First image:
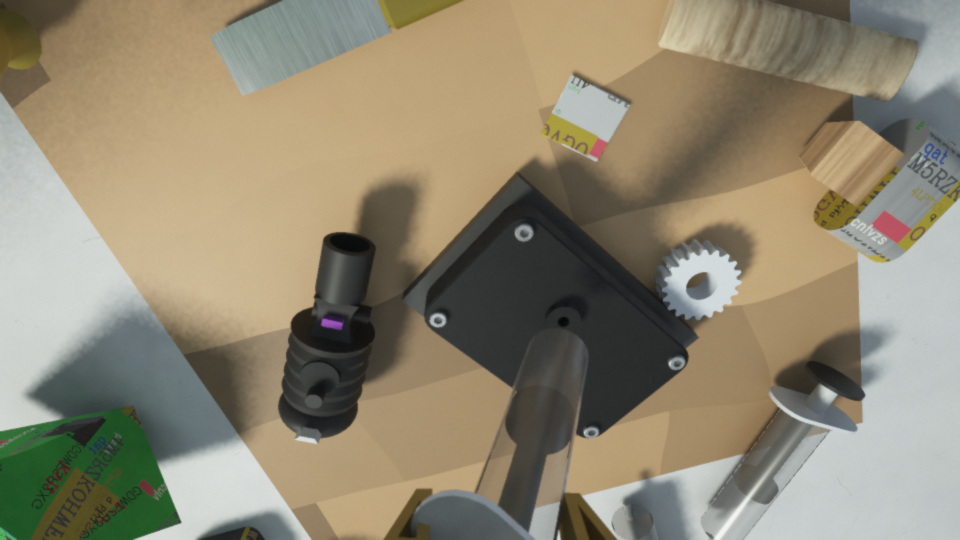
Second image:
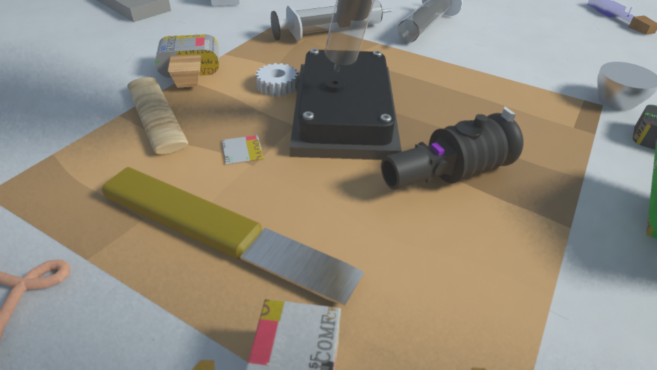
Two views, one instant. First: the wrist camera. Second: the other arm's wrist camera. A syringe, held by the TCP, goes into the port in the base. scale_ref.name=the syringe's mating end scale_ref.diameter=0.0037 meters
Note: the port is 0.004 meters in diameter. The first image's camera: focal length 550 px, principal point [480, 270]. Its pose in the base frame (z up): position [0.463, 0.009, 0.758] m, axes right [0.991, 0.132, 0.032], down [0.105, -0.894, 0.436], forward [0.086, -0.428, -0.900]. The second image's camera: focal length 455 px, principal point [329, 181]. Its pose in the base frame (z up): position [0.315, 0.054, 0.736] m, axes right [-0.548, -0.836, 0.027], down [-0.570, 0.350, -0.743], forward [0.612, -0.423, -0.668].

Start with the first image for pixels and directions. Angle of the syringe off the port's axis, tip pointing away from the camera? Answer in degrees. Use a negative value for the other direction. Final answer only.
8
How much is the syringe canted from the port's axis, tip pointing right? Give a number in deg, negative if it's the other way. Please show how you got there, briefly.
Tip at [563, 334]
50 mm back along its center line: [535, 437]
If it were straight, that would be at [599, 450]
The difference has a component of 57.5 px left
At about 4.26 px/mm, that's 57.5 / 4.26 = 13.5 mm
Its back end leans asin(13.5 / 50) = 16° that way, so its tip points right
So: 16
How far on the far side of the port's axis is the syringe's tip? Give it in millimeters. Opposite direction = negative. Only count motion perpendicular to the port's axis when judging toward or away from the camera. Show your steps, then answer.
The first image: tip at [563, 334], port at [563, 322]
The second image: tip at [336, 70], port at [334, 82]
Let g be the gap along the axis, d the offset away from the first image's camera, and s the offset to the right in the first image
s ≈ -1.3 mm
In the first image it looks 3.7 mm out along the axis: 0.54 g + 0.84 d + 0.01 s = 3.7
In the second image it looks 6.7 mm out along the axis: 0.87 g + 0.43 d + 0.24 s = 6.7
Solving: g = 8.6 mm, d = -1.1 mm
So: -1.1
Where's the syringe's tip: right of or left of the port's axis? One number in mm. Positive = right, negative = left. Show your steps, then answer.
Tip at [563, 334], port at [563, 322]
Gap along the axis ≈ 8.7 mm
Pushed straight in, it lands at [558, 320]
Its miss has a component of 3.9 px left
Scale that way ≈ 3.05 px/mm
Offset = 3.9 / 3.05 = 1.3 mm
So: -1.3
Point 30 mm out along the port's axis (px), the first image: [581, 377]
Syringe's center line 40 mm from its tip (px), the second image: [352, 10]
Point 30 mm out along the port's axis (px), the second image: [336, 32]
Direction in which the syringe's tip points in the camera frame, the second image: [-0.19, 0.54, 0.82]
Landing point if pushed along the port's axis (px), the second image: [335, 84]
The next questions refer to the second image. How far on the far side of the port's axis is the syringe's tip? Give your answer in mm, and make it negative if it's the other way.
-1.6
